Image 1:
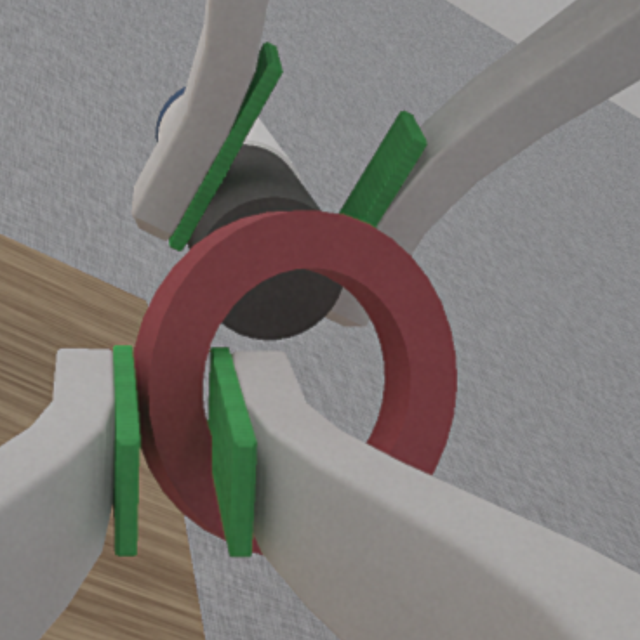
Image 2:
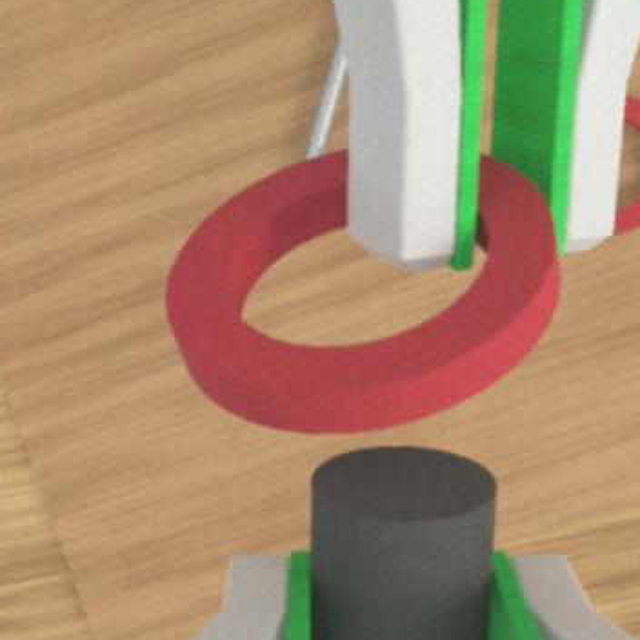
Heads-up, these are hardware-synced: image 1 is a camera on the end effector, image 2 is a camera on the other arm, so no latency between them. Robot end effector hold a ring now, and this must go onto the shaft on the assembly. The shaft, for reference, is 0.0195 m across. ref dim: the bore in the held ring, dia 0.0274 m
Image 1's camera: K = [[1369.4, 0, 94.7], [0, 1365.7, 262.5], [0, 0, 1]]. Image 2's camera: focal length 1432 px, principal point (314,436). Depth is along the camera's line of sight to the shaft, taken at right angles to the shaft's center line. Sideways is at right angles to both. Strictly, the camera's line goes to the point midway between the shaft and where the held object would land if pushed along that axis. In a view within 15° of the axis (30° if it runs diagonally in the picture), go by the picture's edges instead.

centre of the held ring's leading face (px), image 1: (286,380)
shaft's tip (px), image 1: (271,269)
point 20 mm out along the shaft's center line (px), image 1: (292,314)
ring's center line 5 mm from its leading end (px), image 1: (307,384)
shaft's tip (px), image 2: (403,481)
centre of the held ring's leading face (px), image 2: (366,299)
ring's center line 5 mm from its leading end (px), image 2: (357,262)
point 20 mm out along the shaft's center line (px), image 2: (410,298)
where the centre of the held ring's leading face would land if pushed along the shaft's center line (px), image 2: (363,450)
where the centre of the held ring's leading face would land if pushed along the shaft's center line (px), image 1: (268,336)
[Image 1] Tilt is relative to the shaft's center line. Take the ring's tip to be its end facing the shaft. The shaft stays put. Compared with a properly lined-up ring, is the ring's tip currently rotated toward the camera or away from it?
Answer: The tip is rotated 4° away from the camera.
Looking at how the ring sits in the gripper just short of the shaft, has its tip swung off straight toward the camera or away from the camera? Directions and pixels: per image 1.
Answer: Its tip has swung 4° away from the camera.
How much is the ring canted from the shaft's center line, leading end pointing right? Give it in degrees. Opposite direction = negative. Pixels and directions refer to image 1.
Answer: -25
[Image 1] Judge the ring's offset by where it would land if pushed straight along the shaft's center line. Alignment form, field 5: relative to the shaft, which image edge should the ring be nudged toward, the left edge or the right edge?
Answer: Right edge
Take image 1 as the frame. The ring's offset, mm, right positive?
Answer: -4 mm
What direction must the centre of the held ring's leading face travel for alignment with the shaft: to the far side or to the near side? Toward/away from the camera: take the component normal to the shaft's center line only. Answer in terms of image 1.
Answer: near side
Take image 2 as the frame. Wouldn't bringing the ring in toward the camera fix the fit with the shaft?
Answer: Yes
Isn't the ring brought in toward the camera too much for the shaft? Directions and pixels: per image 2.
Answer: No
